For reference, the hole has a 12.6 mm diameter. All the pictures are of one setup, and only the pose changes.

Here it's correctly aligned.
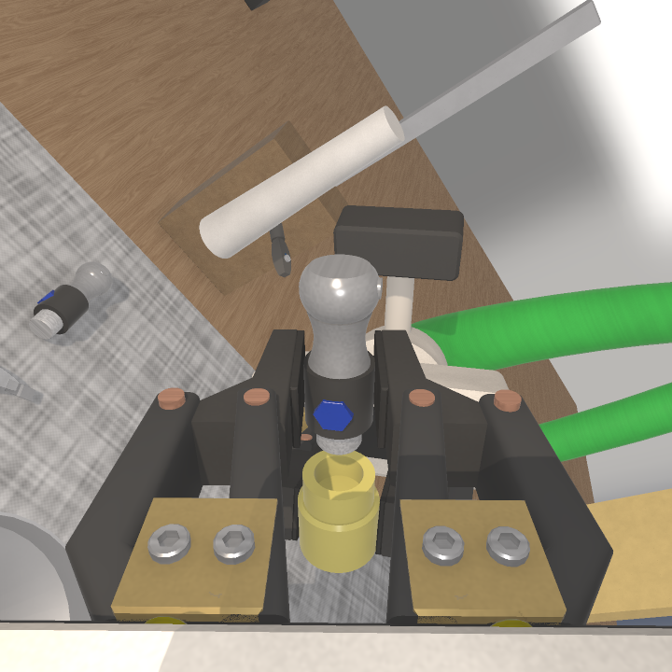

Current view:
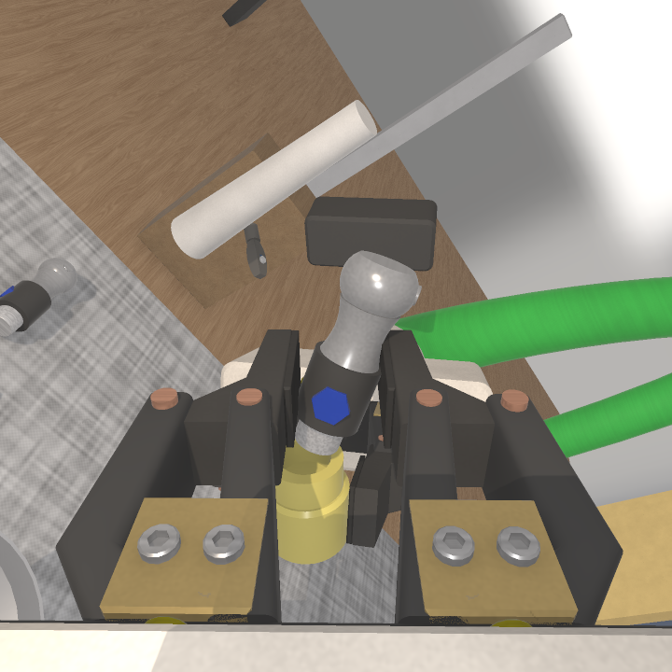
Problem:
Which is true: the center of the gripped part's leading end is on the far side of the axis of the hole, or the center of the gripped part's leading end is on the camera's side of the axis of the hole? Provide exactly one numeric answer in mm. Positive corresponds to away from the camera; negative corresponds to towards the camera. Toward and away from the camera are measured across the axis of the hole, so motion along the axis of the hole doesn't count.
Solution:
-0.2
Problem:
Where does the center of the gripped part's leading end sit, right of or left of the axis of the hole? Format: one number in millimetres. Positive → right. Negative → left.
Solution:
+2.6

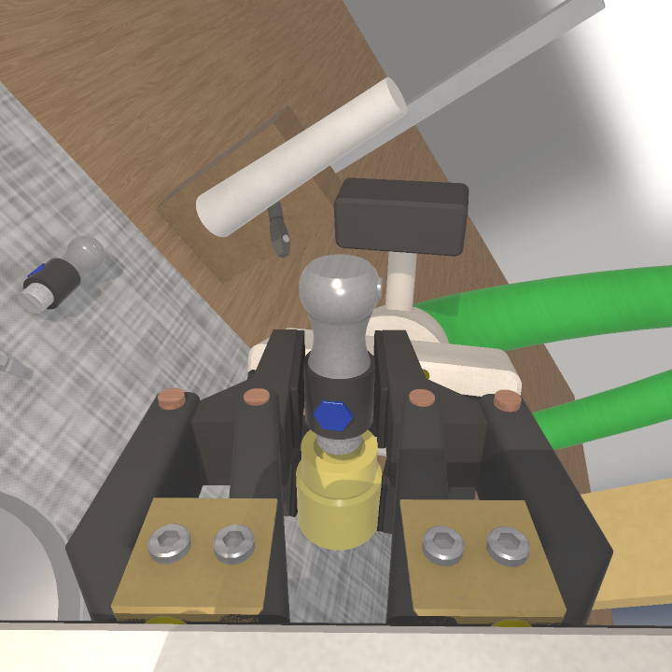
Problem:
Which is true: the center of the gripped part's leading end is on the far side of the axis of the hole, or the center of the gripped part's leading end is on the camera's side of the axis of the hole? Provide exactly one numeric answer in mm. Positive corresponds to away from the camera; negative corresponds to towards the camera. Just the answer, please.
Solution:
+1.6
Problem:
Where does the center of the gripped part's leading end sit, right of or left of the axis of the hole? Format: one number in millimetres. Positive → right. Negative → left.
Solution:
-0.1

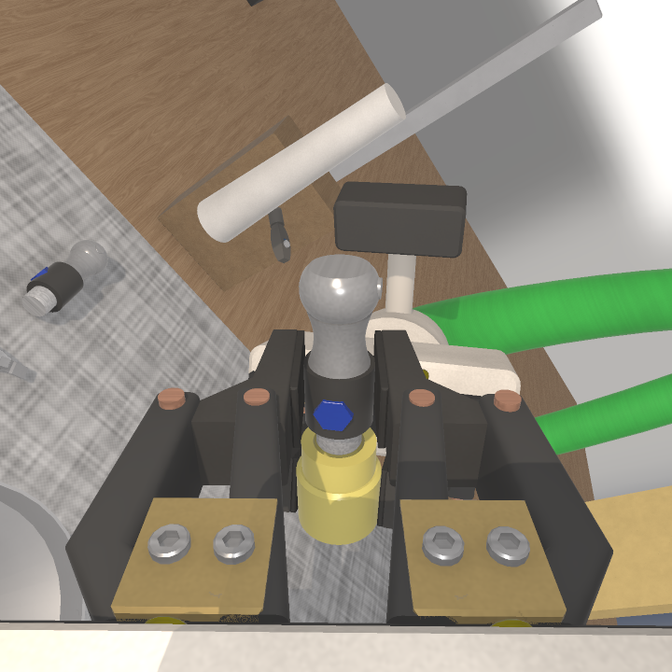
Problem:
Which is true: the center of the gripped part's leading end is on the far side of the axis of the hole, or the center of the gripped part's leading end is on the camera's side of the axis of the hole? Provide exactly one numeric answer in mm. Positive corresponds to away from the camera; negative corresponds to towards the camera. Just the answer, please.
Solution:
-0.1
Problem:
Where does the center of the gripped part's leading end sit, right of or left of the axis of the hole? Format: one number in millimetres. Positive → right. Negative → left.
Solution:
0.0

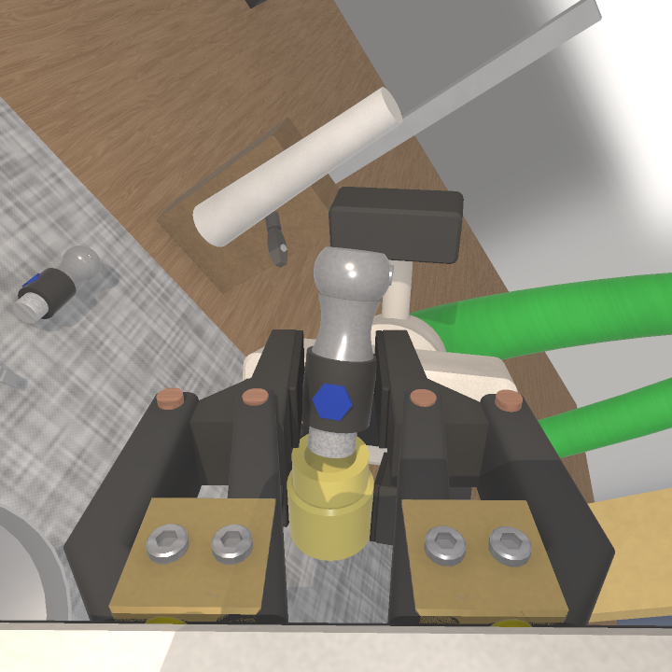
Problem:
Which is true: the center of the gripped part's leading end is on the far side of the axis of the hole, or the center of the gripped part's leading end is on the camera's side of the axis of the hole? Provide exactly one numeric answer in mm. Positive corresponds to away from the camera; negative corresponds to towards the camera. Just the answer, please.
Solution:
-2.5
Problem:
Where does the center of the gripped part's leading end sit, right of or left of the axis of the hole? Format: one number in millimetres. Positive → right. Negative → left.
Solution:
+0.2

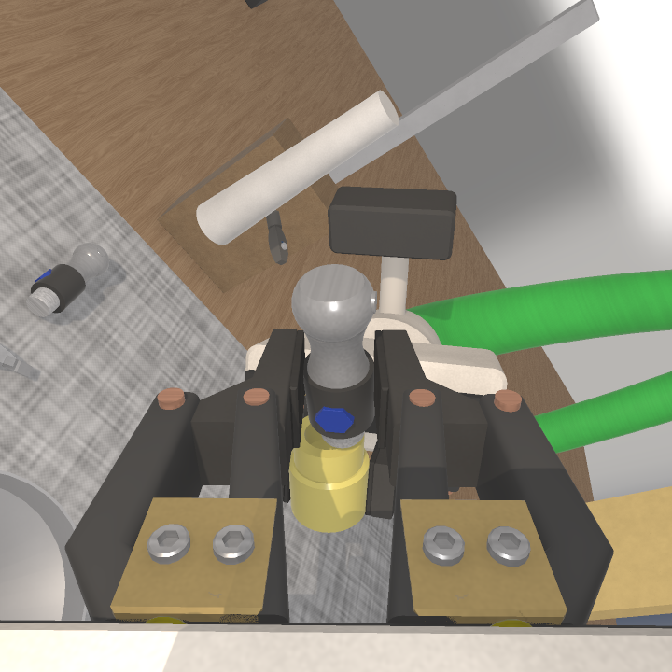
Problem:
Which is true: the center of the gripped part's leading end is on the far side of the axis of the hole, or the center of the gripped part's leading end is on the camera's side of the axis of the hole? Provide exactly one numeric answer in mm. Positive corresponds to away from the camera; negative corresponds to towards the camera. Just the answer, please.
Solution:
-2.9
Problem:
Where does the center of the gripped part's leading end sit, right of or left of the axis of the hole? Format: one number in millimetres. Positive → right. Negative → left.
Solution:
+3.6

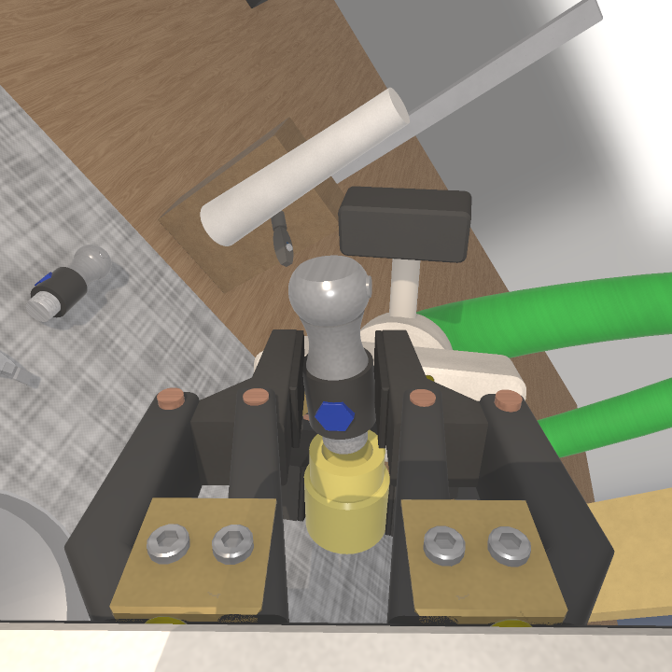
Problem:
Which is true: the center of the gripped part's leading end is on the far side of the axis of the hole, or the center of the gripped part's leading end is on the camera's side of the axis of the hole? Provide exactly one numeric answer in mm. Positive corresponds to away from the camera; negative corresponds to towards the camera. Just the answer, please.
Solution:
+1.8
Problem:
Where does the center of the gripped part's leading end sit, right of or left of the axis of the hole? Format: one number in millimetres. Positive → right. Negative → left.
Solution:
-0.5

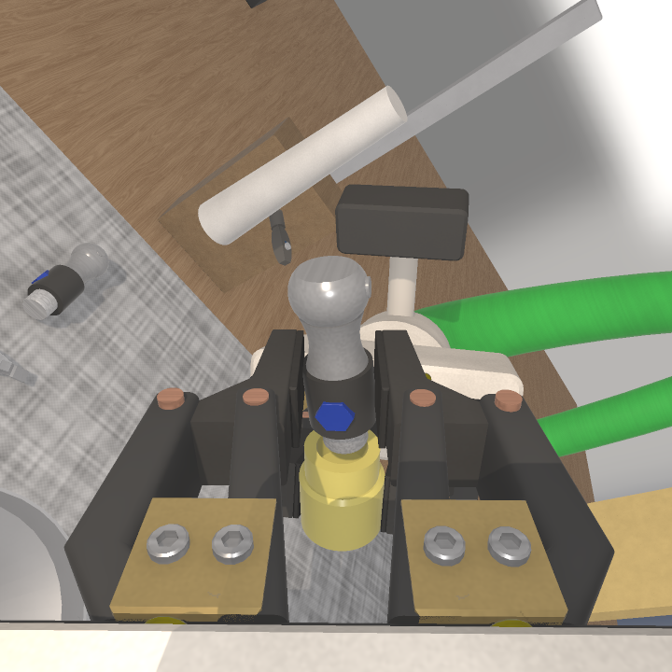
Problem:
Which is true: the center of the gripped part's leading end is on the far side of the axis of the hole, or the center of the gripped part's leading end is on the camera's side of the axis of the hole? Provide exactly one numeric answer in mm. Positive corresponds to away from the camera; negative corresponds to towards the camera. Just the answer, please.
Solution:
+1.8
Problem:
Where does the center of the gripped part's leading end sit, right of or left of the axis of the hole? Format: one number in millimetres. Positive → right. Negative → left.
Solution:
+0.9
